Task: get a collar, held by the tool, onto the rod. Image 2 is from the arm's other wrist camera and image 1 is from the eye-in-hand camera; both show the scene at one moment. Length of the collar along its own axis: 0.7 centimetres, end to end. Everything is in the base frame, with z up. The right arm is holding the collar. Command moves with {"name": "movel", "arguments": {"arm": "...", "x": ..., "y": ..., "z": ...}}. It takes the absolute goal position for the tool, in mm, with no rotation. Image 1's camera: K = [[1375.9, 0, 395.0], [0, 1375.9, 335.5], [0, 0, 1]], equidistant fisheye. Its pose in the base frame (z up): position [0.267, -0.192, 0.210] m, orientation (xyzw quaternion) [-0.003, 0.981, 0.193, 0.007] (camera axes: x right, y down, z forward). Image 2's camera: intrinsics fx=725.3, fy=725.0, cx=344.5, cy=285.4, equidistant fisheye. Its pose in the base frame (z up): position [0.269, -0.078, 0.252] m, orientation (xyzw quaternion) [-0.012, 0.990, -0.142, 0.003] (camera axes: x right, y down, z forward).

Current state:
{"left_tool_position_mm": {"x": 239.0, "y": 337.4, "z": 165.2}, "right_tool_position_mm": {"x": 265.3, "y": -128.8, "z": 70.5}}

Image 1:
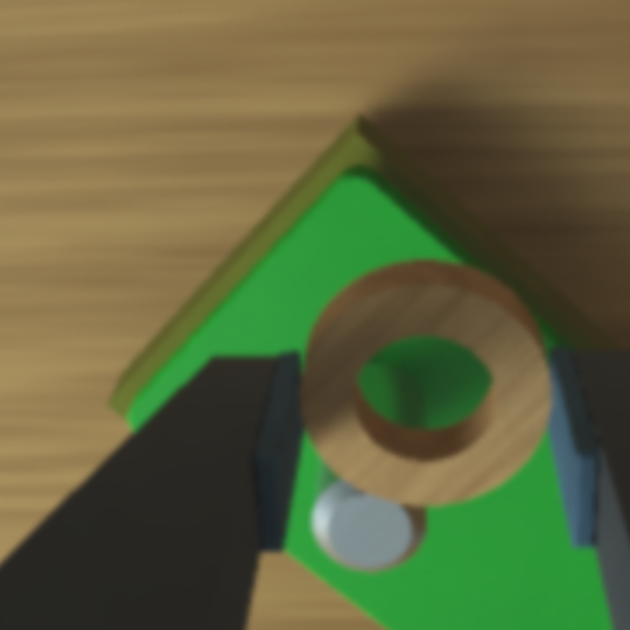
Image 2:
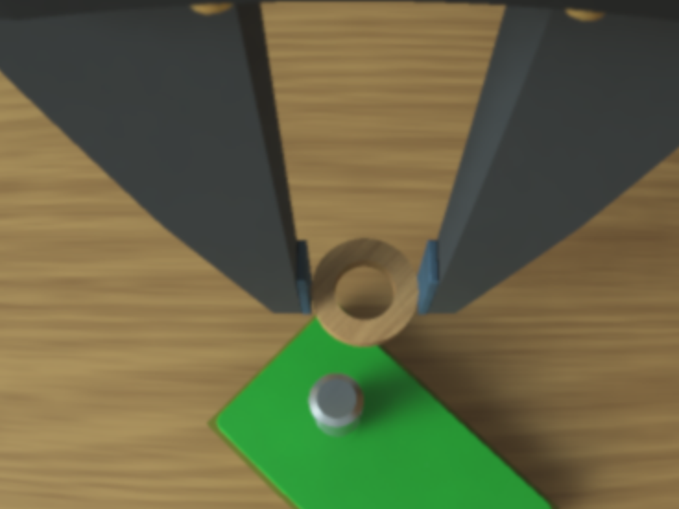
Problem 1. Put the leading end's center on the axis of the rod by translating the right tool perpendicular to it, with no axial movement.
{"name": "movel", "arguments": {"arm": "right", "x": 272.1, "y": -102.4, "z": 70.5}}
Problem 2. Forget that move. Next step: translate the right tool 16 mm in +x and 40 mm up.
{"name": "movel", "arguments": {"arm": "right", "x": 281.3, "y": -128.8, "z": 110.5}}
